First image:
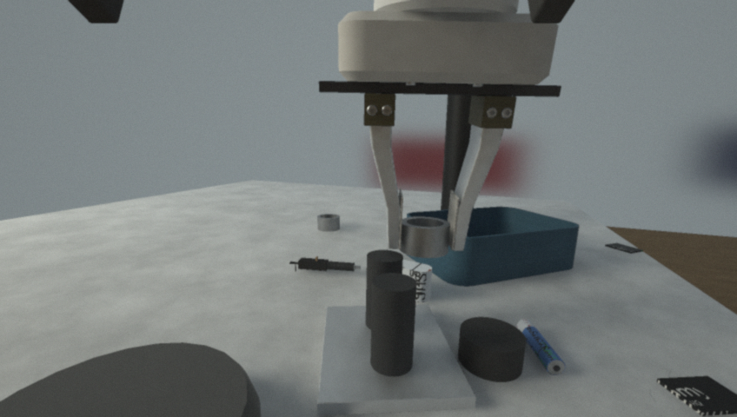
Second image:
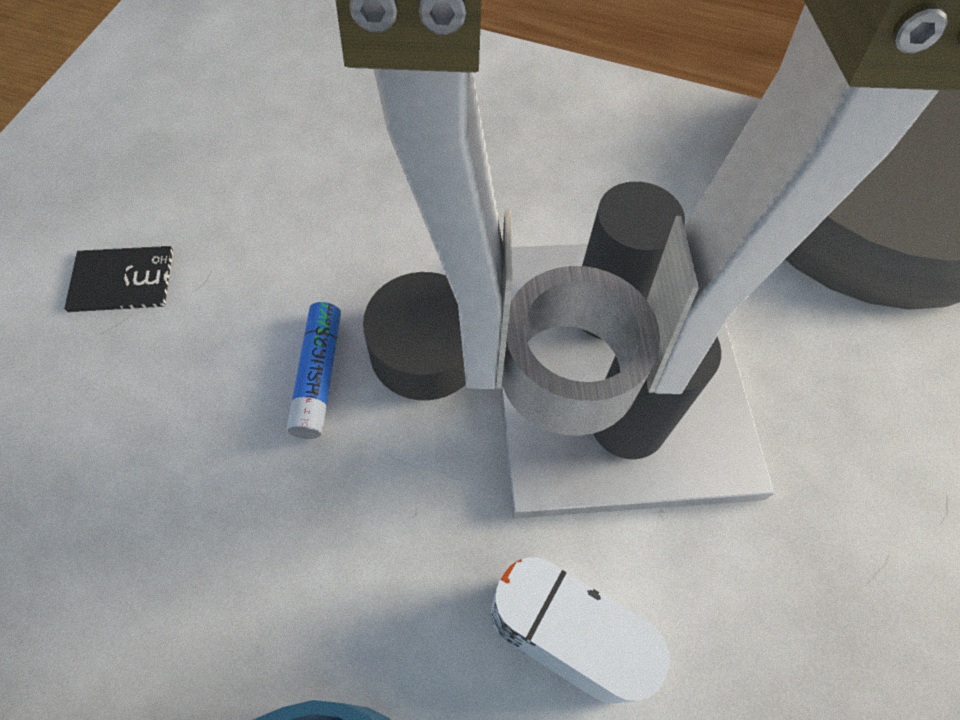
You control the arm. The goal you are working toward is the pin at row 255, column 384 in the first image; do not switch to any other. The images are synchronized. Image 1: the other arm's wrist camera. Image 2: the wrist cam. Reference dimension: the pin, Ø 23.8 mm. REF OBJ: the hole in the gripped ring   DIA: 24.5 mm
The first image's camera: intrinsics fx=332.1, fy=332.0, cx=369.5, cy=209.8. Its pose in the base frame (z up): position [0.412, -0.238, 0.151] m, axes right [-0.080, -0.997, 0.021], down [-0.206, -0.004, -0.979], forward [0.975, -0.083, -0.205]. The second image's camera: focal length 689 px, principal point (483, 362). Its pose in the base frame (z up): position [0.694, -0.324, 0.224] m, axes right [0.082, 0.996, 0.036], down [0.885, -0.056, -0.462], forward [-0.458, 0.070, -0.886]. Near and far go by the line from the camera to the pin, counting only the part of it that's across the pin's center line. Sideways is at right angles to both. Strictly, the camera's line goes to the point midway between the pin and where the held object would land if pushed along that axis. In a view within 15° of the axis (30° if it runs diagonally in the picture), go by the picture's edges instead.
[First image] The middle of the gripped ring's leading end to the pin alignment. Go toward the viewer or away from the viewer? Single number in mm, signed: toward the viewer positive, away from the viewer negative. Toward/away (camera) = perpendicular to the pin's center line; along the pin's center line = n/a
11.0

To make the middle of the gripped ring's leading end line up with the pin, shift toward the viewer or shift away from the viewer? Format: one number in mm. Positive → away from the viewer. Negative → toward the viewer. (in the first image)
-11.0

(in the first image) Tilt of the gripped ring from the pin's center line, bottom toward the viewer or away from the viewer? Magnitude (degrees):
0°
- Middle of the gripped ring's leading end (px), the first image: (423, 249)
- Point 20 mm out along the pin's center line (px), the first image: (385, 225)
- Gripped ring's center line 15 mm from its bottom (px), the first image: (424, 228)
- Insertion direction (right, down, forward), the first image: [-0.02, 0.98, 0.20]
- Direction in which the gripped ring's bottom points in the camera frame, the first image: [-0.02, 0.98, 0.20]
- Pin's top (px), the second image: (672, 346)
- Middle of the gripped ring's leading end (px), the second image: (569, 370)
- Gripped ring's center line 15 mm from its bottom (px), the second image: (579, 339)
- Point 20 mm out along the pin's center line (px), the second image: (698, 302)
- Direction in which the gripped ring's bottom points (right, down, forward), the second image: [-0.04, 0.46, 0.89]
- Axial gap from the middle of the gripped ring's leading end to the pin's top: 1.7 mm
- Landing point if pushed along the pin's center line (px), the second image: (568, 374)
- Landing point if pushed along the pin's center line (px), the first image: (423, 252)
